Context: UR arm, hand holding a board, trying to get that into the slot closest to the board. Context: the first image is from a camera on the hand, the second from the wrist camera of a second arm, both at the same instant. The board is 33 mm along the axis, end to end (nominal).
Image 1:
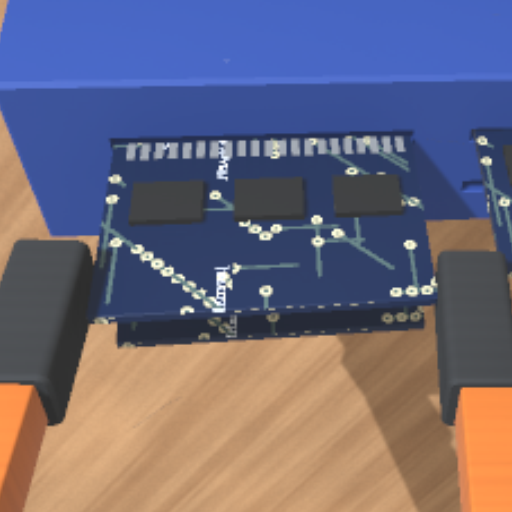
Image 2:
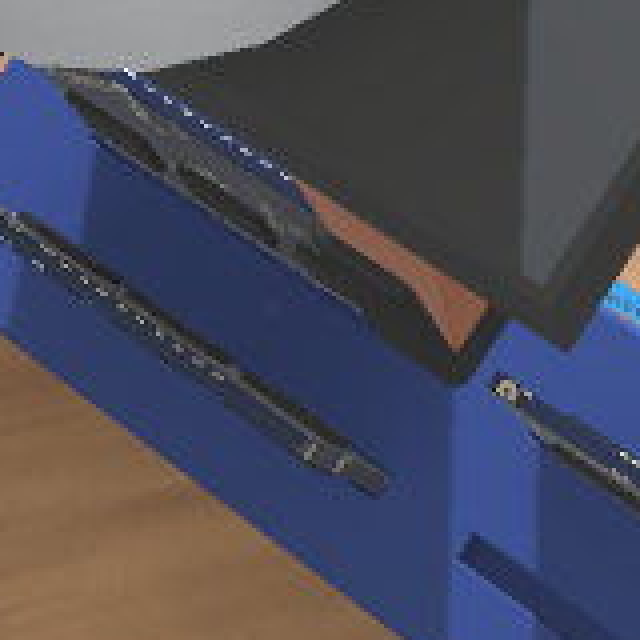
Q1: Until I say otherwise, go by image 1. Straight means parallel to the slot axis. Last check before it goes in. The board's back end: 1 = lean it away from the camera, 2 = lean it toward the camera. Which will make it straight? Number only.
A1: 1
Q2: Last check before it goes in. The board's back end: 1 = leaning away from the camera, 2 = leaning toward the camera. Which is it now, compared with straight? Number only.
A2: 2
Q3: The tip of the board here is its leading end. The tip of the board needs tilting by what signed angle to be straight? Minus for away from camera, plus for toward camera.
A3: +6°
